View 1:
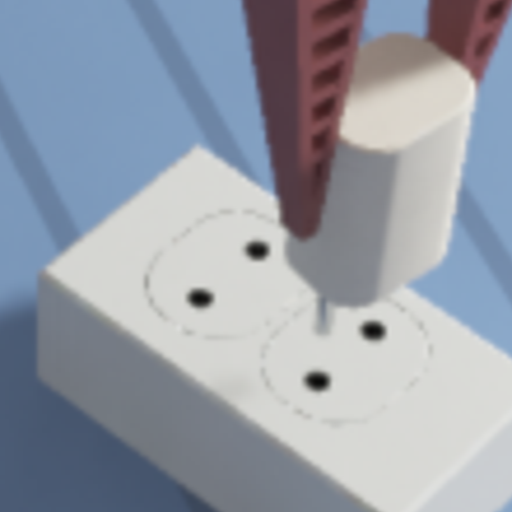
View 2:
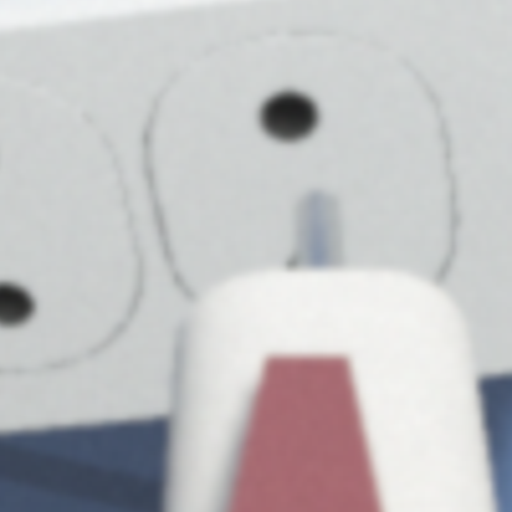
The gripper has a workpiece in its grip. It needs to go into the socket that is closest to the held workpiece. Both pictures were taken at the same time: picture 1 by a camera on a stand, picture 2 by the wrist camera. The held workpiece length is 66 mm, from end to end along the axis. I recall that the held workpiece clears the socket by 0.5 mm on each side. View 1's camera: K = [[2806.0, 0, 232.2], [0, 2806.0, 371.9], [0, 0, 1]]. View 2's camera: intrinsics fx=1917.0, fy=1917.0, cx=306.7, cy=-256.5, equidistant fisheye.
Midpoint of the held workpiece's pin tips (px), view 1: (356, 308)
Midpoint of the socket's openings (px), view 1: (345, 355)
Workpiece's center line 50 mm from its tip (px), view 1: (380, 145)
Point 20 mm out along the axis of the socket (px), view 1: (353, 296)
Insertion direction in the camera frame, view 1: [-0.06, 0.62, 0.78]
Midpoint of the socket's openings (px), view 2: (302, 195)
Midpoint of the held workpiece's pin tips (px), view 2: (317, 289)
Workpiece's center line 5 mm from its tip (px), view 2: (318, 321)
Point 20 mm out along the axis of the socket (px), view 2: (306, 311)
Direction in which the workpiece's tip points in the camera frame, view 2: [-0.02, -0.33, 0.94]
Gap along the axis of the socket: 17 mm
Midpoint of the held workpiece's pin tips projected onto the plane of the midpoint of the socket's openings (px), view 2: (313, 194)
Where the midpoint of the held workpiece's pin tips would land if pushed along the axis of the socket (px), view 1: (349, 358)
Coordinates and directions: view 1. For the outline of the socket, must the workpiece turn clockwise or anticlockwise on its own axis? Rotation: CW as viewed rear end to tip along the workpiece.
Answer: Anticlockwise
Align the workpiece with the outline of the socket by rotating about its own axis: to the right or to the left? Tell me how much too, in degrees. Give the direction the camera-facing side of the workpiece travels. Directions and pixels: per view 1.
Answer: Right, 8°
